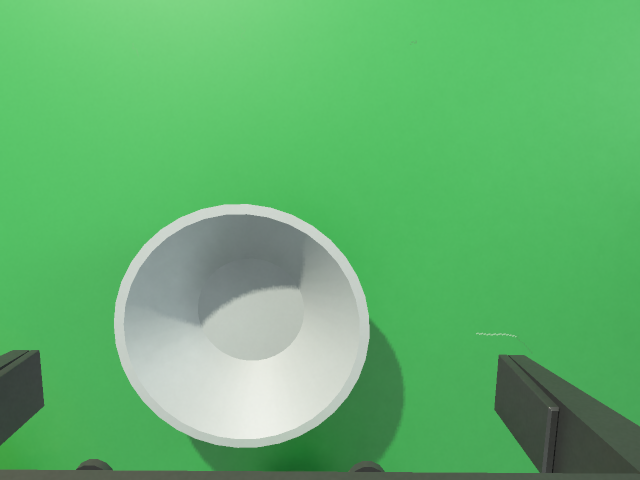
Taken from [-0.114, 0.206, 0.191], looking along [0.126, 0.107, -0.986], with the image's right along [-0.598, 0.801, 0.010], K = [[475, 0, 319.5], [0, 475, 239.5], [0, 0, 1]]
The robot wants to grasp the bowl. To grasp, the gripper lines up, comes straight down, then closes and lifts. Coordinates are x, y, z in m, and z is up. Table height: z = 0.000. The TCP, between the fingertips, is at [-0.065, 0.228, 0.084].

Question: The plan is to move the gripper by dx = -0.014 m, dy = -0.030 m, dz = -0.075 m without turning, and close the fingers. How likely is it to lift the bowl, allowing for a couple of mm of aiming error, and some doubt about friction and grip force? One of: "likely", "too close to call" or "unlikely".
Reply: unlikely

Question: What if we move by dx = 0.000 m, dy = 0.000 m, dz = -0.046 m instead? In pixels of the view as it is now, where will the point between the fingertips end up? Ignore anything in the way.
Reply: [283, 317]

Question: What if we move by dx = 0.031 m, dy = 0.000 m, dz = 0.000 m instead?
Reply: [197, 474]

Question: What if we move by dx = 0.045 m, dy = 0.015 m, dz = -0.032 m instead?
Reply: [235, 465]

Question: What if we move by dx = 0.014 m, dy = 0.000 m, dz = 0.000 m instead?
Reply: [236, 424]

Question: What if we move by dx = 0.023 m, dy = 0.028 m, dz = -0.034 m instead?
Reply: [308, 435]

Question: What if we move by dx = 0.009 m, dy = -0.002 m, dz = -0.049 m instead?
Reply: [262, 330]

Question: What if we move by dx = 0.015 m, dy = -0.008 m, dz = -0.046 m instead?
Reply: [238, 339]
